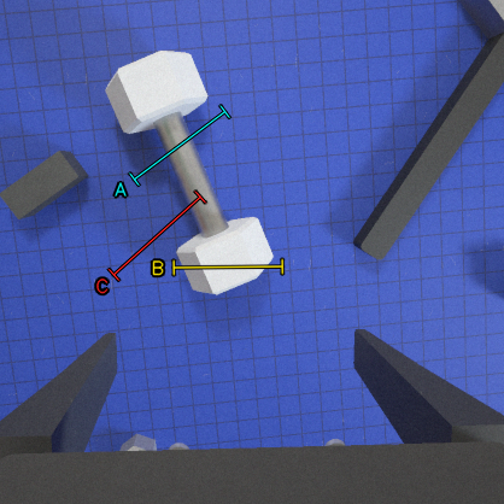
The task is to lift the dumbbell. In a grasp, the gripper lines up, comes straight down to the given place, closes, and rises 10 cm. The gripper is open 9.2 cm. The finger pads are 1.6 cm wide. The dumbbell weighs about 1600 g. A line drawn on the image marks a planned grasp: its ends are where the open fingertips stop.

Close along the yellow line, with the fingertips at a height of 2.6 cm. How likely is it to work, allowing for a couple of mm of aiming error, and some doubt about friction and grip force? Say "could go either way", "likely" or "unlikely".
unlikely
